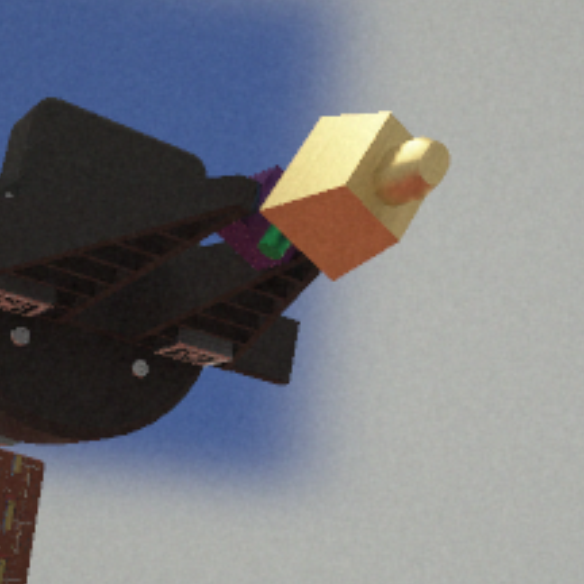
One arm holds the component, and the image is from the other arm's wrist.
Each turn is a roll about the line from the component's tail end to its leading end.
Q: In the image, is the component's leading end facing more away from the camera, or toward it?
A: Toward
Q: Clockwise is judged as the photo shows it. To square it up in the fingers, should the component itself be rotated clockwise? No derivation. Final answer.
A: No
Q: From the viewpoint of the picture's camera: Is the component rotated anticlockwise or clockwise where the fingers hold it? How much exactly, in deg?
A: 22° clockwise
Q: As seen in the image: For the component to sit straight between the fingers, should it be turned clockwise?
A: No
